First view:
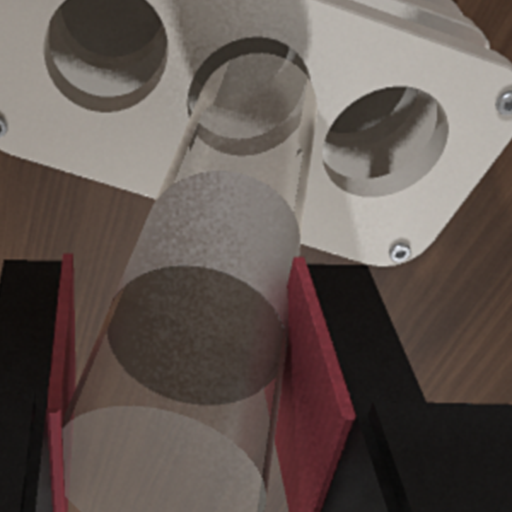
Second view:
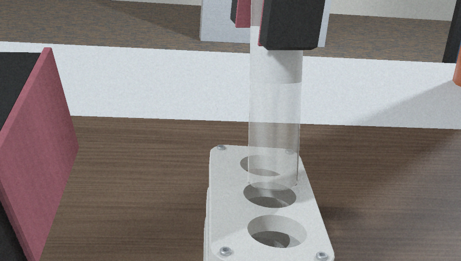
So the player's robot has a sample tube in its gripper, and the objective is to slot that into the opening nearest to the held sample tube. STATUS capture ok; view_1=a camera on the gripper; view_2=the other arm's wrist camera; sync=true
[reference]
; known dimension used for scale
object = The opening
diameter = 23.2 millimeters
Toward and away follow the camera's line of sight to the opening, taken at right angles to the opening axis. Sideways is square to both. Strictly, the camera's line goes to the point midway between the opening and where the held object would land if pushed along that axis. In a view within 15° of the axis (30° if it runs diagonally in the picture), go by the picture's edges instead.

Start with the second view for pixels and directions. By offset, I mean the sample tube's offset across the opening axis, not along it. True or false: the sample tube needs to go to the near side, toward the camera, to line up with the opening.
False

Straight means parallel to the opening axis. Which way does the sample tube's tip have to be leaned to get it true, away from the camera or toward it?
Away

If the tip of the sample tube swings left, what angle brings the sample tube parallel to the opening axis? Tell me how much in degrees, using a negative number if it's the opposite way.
5

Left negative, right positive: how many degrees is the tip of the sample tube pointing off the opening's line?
5°
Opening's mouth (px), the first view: [248, 99]
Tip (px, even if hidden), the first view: [256, 111]
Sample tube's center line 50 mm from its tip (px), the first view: [214, 262]
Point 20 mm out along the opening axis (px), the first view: [258, 148]
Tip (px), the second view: [272, 183]
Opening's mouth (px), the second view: [269, 194]
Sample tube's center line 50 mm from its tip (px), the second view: [275, 67]
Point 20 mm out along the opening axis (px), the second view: [275, 152]
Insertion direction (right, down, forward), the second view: [-0.08, 0.92, 0.38]
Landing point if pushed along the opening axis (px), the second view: [271, 195]
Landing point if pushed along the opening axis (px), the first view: [253, 98]
